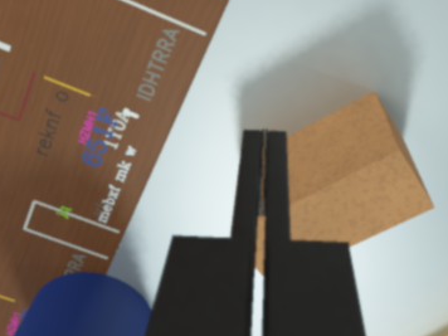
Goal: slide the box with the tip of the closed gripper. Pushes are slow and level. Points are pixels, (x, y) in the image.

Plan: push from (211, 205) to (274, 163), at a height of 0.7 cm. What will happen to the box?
It slides, and turns clockwise by about 15° (seen from above).
